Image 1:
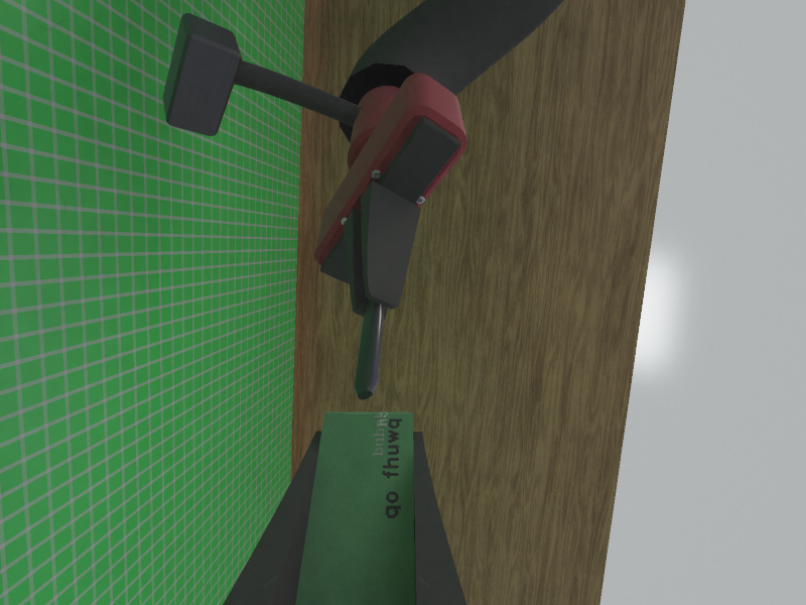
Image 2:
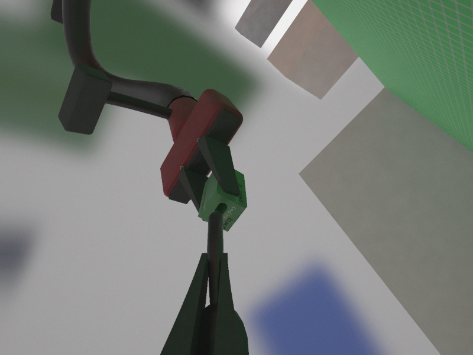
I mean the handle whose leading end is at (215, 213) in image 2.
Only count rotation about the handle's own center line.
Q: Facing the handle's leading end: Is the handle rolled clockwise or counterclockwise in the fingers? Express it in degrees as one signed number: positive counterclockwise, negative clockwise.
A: -13
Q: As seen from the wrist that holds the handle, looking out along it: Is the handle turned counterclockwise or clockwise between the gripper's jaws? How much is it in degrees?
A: Counterclockwise, 13 deg
